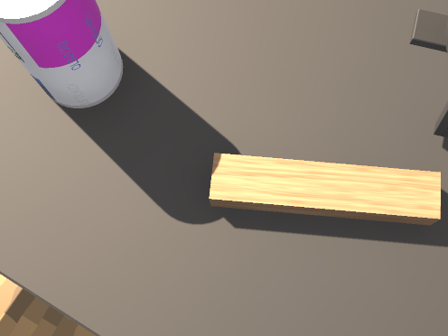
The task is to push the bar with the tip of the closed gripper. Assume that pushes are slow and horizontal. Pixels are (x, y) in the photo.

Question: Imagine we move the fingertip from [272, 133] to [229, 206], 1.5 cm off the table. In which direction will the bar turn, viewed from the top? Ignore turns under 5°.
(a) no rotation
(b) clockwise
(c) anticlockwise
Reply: c
